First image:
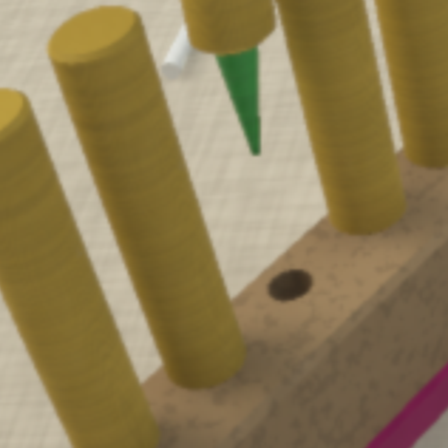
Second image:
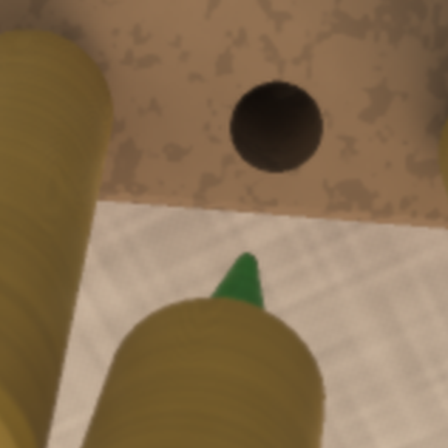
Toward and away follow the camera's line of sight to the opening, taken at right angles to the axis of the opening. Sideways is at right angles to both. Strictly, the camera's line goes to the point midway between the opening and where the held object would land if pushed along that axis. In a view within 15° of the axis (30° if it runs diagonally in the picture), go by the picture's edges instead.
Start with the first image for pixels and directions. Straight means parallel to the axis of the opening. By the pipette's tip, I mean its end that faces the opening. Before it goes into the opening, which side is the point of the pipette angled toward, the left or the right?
It's angled toward the left.
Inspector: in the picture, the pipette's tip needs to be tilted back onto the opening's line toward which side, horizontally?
Right
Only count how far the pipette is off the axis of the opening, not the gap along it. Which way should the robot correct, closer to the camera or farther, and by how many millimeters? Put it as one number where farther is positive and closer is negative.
-4 mm
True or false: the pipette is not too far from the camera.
False
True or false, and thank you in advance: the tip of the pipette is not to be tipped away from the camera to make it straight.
False
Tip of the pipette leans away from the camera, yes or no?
No
